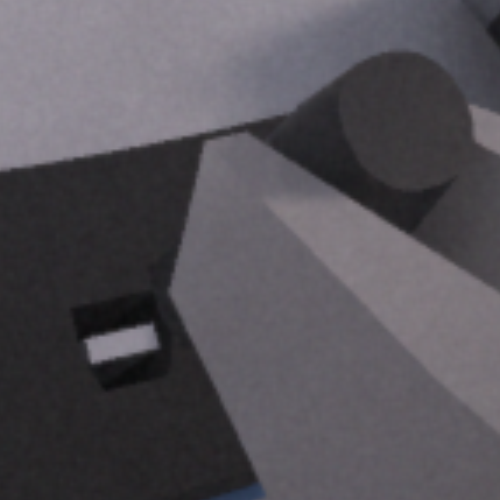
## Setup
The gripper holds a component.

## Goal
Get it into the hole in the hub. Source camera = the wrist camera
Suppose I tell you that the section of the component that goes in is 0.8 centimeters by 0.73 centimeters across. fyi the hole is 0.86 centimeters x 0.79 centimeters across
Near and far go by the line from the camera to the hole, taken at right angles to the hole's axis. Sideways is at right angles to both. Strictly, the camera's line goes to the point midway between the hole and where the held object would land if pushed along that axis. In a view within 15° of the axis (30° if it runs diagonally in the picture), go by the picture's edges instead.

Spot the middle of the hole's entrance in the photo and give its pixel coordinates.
[126, 340]

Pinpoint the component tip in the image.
[201, 299]

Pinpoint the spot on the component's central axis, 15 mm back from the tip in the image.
[298, 219]

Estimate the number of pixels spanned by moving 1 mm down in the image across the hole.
11.2

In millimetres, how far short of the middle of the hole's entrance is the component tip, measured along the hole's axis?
8.9 mm

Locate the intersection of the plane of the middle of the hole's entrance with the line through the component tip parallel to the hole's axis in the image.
[151, 336]

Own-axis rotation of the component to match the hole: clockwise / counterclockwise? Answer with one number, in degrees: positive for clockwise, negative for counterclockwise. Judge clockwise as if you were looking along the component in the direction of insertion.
1

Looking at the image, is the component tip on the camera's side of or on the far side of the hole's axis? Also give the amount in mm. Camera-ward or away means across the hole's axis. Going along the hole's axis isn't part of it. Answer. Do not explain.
2.1 mm to the far side

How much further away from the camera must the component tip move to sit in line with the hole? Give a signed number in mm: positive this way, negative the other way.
-2.1

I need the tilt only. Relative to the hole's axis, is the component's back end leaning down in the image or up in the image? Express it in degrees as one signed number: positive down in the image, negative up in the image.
0

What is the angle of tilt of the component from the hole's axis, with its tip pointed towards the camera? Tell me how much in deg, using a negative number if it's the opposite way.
0
